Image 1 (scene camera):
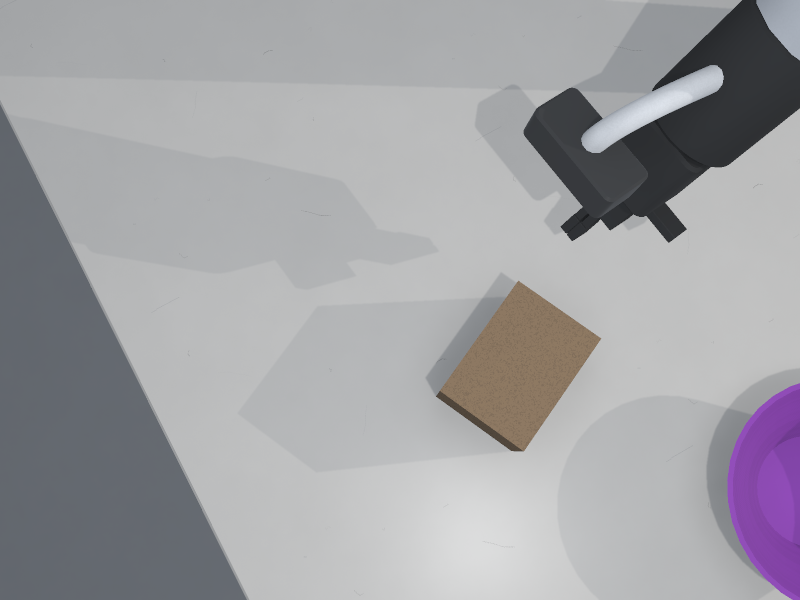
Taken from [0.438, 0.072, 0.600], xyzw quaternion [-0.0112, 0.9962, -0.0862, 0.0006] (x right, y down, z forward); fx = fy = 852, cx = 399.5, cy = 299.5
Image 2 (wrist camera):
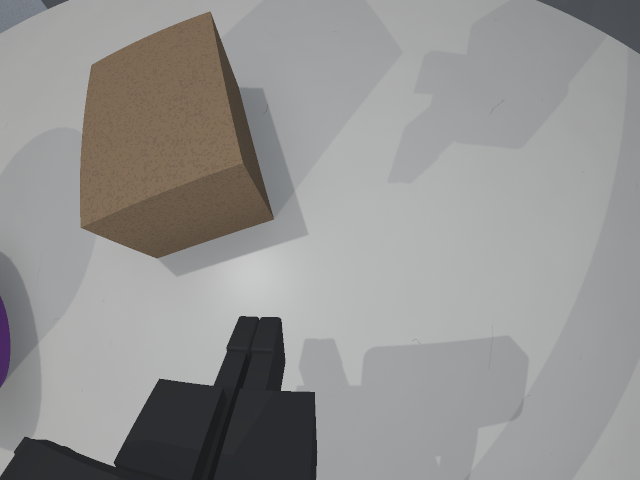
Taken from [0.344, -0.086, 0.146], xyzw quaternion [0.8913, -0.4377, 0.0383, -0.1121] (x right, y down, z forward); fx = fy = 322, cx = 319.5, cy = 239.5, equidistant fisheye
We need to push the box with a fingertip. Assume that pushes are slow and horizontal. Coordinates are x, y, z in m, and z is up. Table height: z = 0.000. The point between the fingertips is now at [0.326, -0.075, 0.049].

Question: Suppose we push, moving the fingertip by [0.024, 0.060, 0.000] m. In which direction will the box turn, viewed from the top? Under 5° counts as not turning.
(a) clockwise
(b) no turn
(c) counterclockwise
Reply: b
